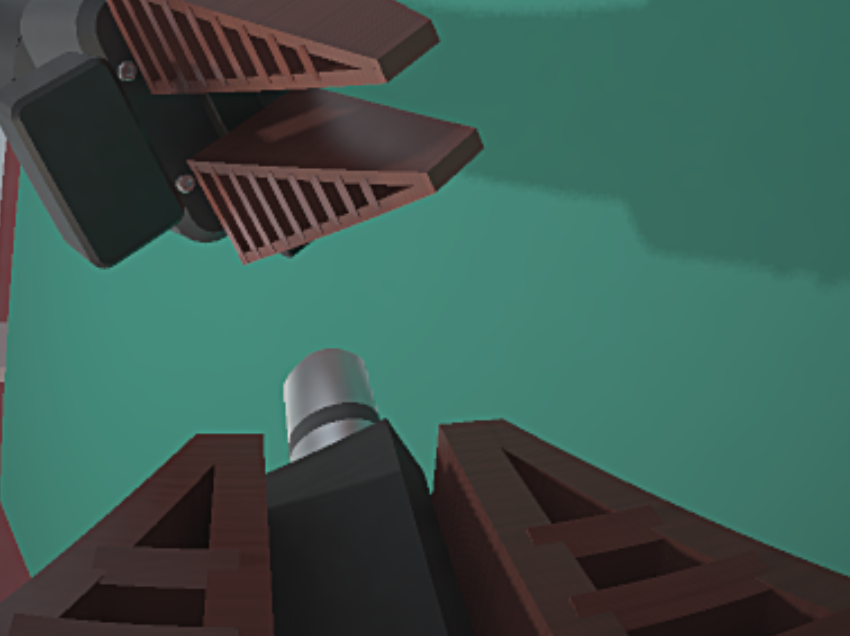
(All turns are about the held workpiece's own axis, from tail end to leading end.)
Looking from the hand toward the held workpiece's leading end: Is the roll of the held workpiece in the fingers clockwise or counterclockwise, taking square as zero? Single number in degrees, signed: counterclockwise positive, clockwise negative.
30
